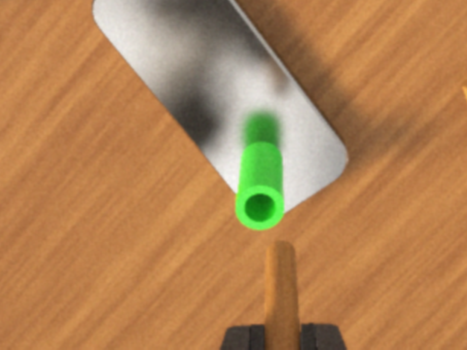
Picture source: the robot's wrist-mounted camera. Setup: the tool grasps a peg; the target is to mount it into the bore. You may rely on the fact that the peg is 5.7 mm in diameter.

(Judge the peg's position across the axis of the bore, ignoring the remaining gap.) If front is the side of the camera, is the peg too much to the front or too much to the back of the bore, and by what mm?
Too much to the front, 2 mm.
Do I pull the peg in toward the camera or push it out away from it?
Push it out away from the camera, 2 mm.
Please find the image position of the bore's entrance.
(260, 207)
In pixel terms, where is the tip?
(280, 253)
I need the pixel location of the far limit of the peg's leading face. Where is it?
(280, 266)
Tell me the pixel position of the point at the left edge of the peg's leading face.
(265, 253)
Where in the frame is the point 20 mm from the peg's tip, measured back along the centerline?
(282, 333)
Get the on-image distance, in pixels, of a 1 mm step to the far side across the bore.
4.1
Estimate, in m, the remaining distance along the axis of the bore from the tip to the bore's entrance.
0.019 m
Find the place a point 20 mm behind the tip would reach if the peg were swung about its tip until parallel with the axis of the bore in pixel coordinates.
(282, 333)
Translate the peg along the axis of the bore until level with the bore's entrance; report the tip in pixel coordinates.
(279, 198)
